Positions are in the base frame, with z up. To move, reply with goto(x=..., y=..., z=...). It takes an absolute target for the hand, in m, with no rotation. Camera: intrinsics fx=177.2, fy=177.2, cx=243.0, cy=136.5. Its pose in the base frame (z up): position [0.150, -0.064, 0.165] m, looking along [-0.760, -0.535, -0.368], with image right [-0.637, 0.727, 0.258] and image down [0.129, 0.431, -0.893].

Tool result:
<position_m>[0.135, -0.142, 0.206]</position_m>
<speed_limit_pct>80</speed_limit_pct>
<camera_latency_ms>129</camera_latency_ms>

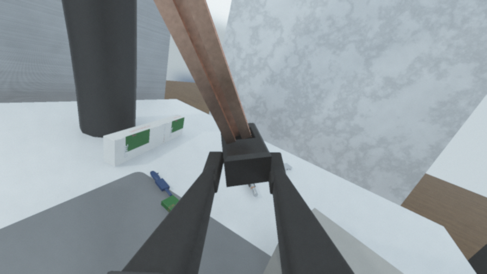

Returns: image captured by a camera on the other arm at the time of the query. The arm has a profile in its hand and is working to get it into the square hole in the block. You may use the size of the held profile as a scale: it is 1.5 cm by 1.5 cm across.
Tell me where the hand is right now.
[0.135, -0.142, 0.206]
